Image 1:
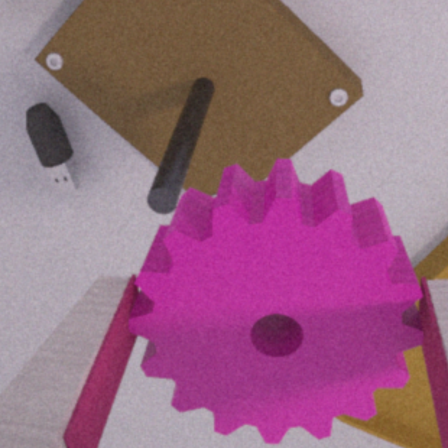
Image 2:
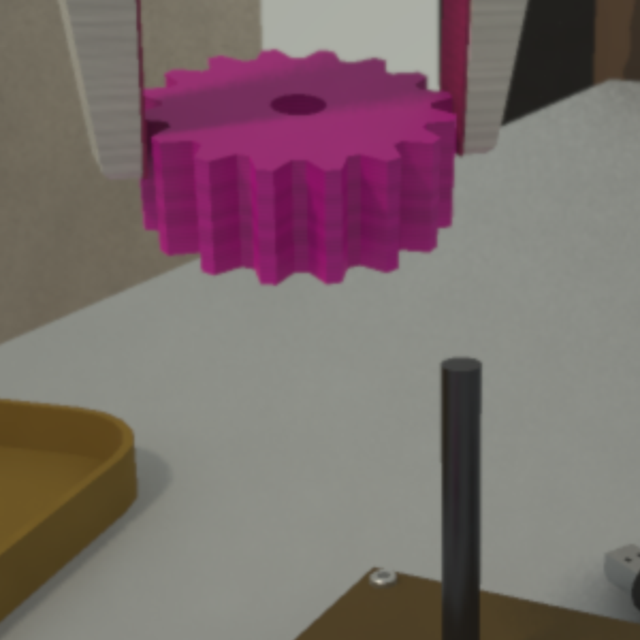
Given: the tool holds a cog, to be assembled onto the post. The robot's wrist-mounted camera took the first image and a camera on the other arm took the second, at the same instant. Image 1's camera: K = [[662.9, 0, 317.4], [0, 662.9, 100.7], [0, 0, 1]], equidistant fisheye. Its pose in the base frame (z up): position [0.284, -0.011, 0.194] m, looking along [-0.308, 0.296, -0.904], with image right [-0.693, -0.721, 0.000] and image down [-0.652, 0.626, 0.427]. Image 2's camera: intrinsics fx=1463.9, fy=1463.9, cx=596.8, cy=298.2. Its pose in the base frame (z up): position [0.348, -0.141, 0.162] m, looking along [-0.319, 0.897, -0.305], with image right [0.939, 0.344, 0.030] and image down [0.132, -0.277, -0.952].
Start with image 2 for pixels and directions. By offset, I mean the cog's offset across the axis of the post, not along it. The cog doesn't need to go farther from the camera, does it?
Yes, it does.
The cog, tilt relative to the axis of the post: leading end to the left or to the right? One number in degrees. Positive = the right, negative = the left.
-1
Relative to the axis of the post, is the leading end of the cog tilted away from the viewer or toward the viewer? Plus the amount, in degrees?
Away, 12°
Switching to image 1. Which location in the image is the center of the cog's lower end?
(278, 281)
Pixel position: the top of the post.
(161, 201)
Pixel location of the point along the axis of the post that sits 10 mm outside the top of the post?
(152, 228)
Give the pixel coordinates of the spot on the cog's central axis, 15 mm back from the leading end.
(277, 327)
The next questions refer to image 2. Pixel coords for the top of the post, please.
(461, 364)
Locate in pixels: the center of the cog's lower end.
(300, 211)
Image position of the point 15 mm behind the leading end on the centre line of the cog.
(298, 120)
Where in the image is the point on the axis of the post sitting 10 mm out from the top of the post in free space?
(461, 307)
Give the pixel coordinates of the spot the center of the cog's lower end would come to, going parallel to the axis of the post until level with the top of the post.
(306, 392)
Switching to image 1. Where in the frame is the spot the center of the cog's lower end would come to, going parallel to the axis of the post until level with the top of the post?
(285, 191)
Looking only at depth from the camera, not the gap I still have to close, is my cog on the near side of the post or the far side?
It's on the near side.
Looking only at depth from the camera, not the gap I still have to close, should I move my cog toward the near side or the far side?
Toward the far side.
